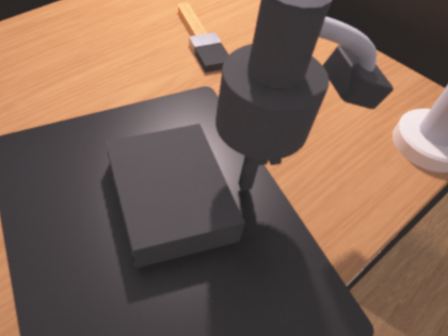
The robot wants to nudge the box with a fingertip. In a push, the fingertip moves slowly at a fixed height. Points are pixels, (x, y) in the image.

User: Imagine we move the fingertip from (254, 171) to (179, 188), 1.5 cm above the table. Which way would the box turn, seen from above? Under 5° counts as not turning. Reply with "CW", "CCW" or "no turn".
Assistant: no turn
